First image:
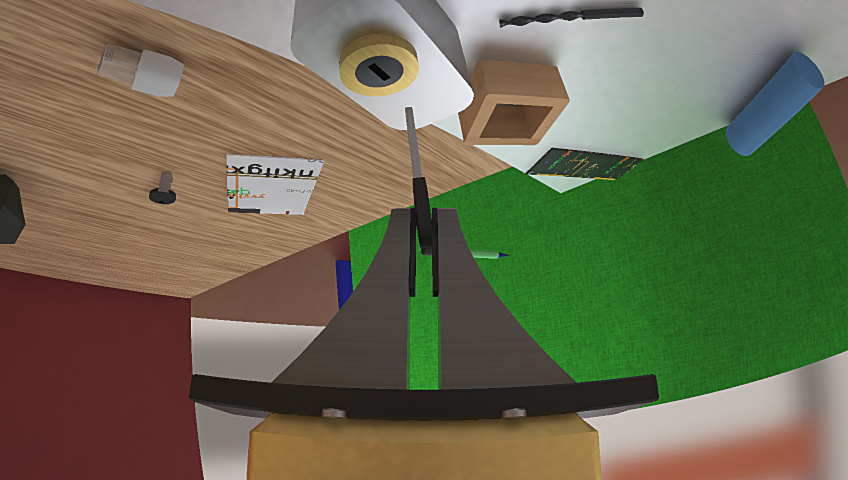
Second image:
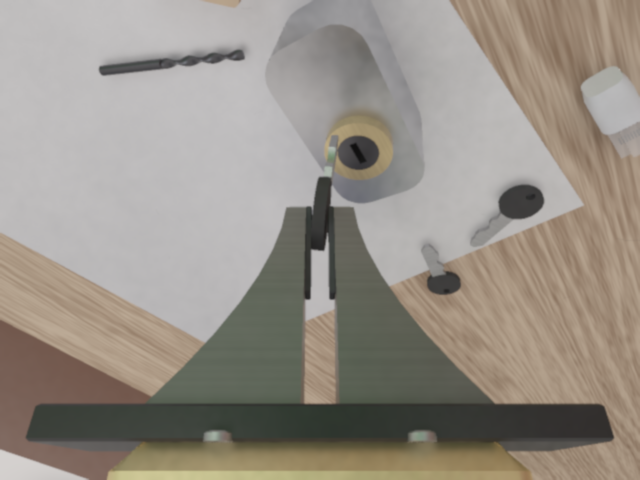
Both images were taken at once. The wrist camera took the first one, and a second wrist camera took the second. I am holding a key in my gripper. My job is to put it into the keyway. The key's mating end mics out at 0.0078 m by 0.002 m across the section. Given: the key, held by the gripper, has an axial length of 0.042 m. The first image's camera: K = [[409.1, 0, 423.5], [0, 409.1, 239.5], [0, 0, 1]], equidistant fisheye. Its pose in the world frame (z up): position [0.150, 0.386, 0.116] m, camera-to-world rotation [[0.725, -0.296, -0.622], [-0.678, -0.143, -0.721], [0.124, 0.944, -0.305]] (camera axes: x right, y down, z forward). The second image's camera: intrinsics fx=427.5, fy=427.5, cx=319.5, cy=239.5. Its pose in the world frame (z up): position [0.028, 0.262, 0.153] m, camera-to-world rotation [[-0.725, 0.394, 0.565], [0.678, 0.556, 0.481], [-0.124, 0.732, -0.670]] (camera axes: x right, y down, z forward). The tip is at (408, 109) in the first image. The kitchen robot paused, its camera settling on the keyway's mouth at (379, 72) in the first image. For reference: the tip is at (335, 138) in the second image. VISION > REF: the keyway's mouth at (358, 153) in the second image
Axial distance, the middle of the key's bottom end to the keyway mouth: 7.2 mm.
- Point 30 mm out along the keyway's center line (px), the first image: (387, 162)
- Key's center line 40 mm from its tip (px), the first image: (425, 236)
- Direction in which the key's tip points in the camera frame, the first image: [-0.12, -0.94, 0.30]
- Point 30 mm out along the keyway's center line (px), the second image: (351, 216)
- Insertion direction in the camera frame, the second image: [0.12, -0.73, 0.67]
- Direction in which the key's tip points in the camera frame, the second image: [0.12, -0.73, 0.67]
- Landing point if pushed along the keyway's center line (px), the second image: (337, 125)
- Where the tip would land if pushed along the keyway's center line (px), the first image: (405, 90)
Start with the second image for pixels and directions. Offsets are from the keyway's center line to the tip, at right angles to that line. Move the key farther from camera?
Yes
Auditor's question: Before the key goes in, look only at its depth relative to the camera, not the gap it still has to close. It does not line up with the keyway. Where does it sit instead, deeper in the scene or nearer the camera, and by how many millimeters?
Nearer the camera, 9.5 mm
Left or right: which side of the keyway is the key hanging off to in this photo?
left
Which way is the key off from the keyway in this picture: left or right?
left
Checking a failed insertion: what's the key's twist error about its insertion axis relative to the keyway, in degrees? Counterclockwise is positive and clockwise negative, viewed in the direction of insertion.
-30.5°
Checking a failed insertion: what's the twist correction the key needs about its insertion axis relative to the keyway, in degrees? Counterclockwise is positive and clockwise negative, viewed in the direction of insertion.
30.5°
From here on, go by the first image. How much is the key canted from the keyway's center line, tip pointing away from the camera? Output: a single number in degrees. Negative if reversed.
0.0
